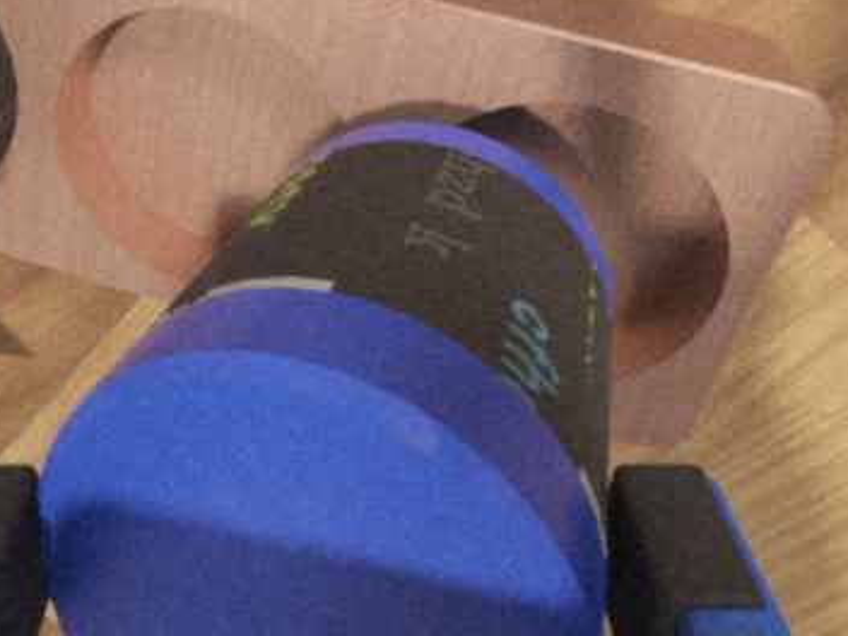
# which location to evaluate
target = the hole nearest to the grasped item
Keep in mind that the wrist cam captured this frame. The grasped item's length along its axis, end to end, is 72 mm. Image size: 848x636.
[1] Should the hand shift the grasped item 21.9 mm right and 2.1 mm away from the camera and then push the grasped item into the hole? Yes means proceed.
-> No. Tilt the grasped item's rear end 6° right and 6° away from the camera, pivoting on its leading end. Then make that move, and guide it straight in.
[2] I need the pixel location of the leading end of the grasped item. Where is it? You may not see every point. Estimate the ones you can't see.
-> [427, 284]
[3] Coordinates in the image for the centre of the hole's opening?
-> [550, 253]
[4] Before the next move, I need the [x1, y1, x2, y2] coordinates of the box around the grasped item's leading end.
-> [274, 129, 598, 428]
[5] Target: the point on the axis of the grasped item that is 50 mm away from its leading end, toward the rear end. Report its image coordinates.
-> [345, 481]
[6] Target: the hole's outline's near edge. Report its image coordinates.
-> [566, 102]
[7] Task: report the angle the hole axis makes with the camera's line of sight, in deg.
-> 34°
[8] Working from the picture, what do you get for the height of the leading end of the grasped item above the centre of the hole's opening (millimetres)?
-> 17.7 mm
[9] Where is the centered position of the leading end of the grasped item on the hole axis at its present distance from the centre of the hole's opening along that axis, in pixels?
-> [551, 310]
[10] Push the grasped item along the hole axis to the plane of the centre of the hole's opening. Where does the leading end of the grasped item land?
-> [437, 231]
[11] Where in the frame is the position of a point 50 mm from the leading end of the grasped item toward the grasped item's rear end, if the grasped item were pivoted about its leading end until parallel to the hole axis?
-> [383, 521]
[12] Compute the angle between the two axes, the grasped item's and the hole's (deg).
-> 8°
